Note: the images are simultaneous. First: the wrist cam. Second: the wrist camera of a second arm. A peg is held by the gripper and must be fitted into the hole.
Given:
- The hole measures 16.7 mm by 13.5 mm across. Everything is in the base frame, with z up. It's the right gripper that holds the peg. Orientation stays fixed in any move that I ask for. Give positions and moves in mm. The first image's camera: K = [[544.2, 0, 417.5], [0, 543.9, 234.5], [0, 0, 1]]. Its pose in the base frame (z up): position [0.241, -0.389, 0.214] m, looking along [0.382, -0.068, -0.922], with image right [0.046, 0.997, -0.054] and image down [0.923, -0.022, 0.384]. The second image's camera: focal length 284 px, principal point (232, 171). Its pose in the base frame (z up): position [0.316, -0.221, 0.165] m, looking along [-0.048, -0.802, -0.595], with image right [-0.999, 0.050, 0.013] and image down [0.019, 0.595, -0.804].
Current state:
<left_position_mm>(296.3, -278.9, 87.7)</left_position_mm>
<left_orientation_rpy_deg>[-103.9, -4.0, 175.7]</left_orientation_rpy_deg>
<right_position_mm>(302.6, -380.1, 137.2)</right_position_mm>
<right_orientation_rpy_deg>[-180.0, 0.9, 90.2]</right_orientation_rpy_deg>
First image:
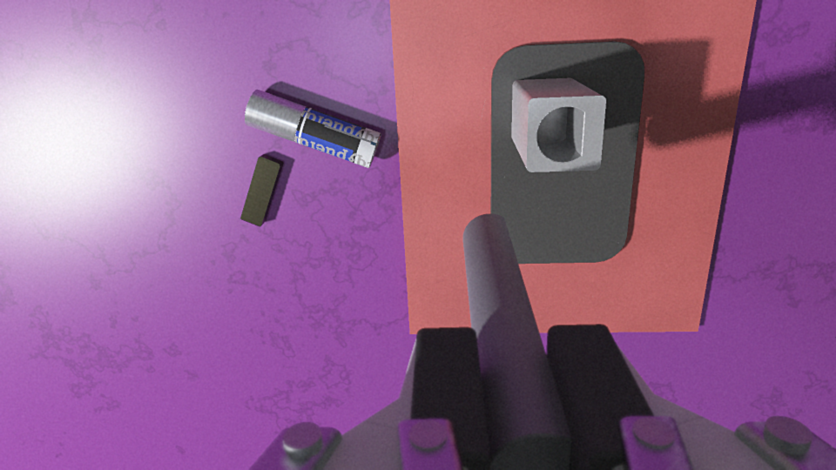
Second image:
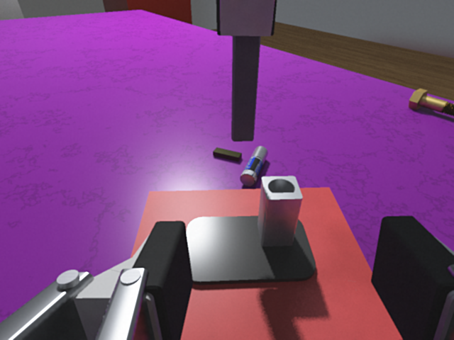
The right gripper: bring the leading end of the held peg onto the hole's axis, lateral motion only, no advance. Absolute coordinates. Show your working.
Now at (302.6, -380.1, 137.2)
Move by (-23.3, 23.8, 0.0)
x: 302.6 - 23.3 = 279.3
y: -380.1 + 23.8 = -356.3
z: 137.2 + 0.0 = 137.2
Final answer: (279.3, -356.3, 137.2)
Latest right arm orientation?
[-180.0, 0.9, 90.2]
